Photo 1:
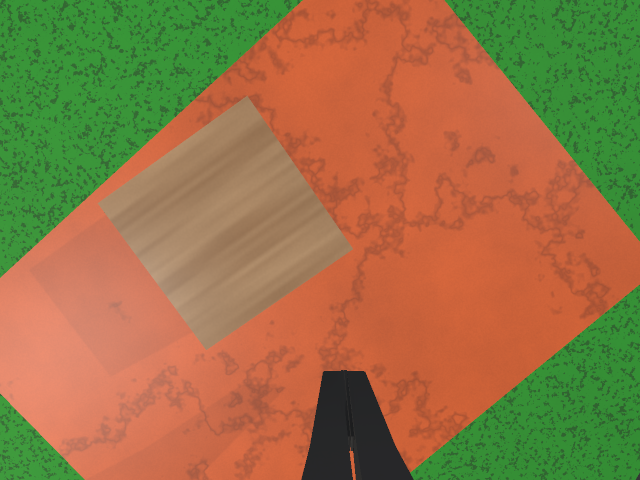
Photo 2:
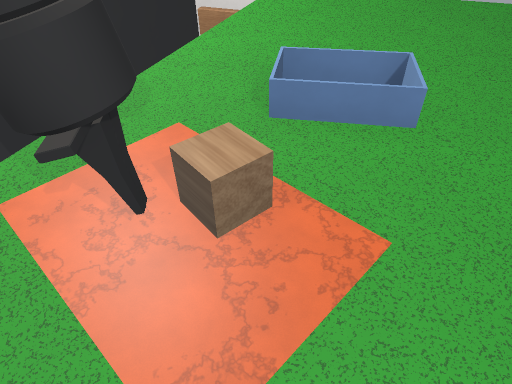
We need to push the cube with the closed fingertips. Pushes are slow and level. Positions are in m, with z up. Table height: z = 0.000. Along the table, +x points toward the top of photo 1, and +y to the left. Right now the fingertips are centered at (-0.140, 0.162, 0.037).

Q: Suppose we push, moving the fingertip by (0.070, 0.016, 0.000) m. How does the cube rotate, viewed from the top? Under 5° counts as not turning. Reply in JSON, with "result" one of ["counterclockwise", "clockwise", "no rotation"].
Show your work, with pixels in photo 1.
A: The push goes from (343, 375) to (301, 194).
In photo 1, it goes mostly up.
The center of mass is at (243, 222). Projected to the push's height, it's at (239, 223).
The push's line passes right of the center of mass.
Pushing up, right of the center of mass, turns it counterclockwise.
Answer: {"result": "counterclockwise"}

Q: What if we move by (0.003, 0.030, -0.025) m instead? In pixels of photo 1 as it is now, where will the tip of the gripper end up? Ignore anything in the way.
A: (274, 346)

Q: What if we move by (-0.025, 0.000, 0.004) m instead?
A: (344, 443)

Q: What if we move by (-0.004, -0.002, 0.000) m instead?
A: (348, 386)

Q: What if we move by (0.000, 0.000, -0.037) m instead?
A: (338, 343)
